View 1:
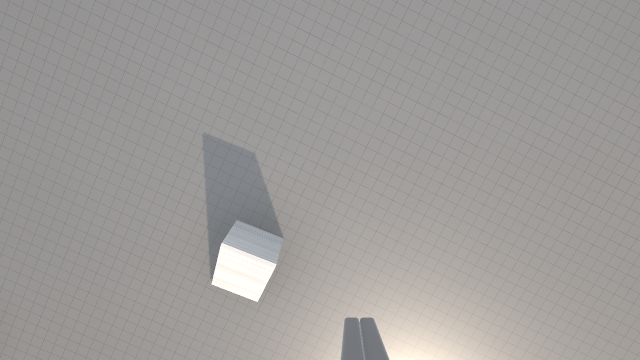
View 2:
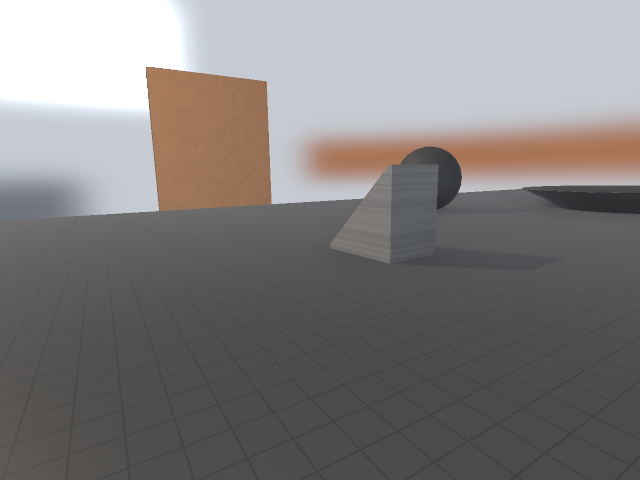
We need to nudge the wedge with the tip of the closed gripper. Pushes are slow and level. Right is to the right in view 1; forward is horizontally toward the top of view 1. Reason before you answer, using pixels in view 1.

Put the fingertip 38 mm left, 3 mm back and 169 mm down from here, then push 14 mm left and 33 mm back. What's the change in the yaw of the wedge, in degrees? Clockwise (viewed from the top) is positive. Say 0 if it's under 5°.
Center of mass: [247, 260]
Path: [282, 208] to [262, 256]
Looking along the push, its line passes 9 mm left of the center of mass.
Pushing on the left turns it clockwise.
Answer: 21
